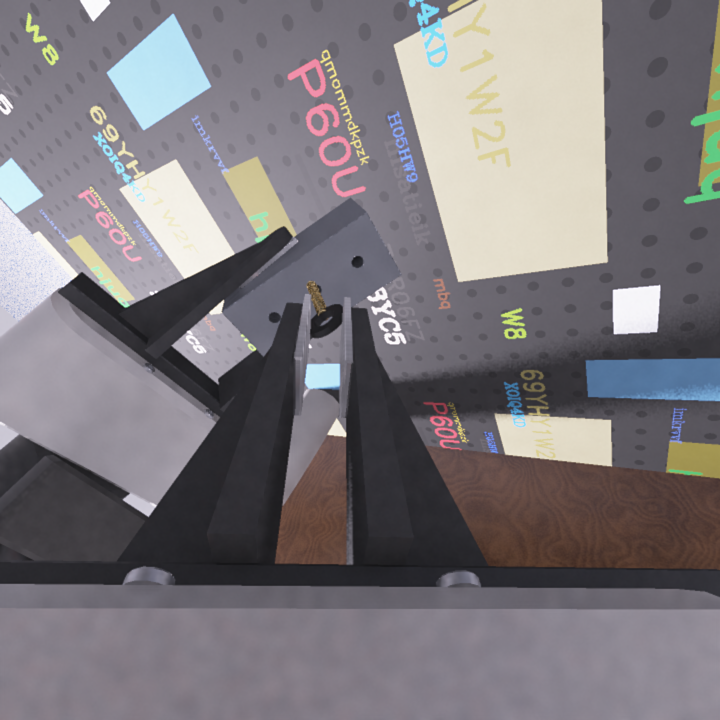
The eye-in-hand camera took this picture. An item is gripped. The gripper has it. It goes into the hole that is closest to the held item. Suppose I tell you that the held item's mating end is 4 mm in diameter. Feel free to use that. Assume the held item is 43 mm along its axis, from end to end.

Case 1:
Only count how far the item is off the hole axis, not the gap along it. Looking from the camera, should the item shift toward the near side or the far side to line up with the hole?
Far side

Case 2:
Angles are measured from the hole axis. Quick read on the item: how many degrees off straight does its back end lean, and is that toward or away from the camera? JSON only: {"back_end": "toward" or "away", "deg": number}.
{"back_end": "toward", "deg": 2}

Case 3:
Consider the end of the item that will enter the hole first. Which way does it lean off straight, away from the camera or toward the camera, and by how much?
Away from the camera, 2°

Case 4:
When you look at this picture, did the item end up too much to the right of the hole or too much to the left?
left

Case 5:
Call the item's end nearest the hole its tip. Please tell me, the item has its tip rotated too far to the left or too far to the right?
Too far to the left.
